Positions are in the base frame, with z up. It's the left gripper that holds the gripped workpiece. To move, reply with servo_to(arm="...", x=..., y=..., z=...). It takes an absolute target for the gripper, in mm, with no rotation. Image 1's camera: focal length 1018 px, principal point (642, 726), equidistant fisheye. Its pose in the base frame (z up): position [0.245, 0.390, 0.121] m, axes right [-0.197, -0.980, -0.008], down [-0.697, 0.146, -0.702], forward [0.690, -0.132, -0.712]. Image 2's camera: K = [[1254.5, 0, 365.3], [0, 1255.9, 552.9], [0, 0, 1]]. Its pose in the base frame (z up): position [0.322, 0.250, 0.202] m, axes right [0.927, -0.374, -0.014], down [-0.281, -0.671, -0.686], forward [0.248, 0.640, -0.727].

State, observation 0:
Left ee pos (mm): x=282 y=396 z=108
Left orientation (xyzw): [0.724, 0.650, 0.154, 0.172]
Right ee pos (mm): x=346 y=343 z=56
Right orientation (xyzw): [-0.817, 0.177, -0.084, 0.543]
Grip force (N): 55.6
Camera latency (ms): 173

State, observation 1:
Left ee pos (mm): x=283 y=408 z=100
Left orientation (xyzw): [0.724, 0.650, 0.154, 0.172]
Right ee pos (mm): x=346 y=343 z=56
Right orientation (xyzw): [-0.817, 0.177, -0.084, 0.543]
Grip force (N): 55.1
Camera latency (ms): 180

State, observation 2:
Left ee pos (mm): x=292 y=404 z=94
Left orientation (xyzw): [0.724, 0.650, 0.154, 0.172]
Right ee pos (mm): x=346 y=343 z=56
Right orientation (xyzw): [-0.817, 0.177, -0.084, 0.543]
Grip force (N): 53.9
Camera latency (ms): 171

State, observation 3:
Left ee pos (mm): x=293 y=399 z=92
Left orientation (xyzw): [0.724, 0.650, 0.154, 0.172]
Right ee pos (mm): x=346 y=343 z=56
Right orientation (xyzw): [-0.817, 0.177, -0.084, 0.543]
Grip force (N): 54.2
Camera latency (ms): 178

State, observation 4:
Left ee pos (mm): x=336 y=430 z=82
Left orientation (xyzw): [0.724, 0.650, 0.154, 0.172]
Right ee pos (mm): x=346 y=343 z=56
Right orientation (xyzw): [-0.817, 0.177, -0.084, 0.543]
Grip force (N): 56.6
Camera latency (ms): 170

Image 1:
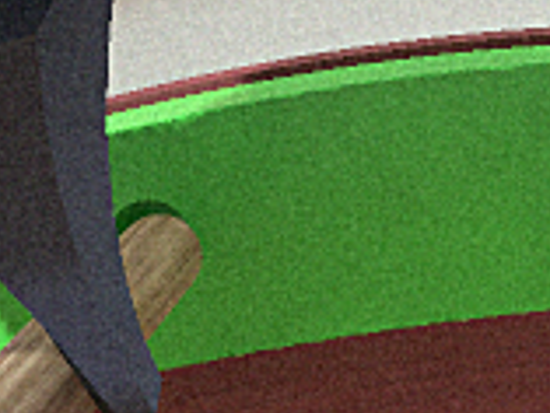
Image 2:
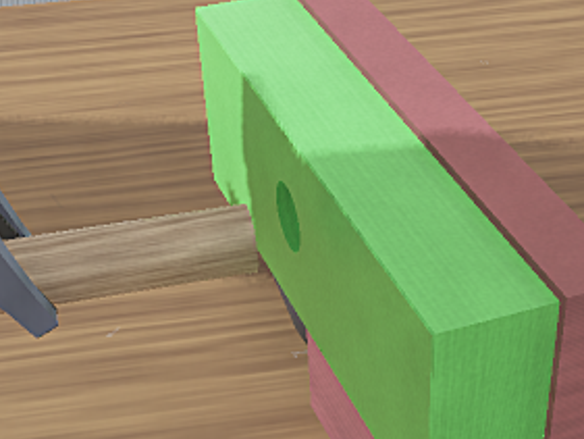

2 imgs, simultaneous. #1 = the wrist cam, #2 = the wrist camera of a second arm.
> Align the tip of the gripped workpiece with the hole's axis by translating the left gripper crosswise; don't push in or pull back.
servo_to(arm="left", x=336, y=434, z=82)

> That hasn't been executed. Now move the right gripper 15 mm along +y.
servo_to(arm="right", x=346, y=358, z=56)
